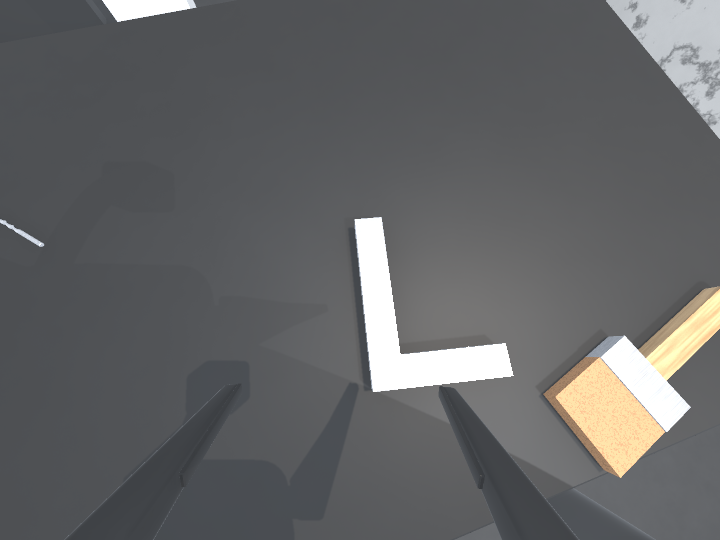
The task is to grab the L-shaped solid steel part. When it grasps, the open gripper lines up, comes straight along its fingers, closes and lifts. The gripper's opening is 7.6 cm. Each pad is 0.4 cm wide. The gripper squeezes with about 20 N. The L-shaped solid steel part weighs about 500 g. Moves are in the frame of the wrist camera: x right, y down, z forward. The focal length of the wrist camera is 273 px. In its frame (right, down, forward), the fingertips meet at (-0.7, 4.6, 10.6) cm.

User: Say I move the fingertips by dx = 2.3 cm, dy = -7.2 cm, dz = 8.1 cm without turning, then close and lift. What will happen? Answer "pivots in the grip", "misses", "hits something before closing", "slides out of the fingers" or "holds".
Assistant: misses

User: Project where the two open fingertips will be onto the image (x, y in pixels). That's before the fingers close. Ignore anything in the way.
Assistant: (326, 230) and (437, 233)
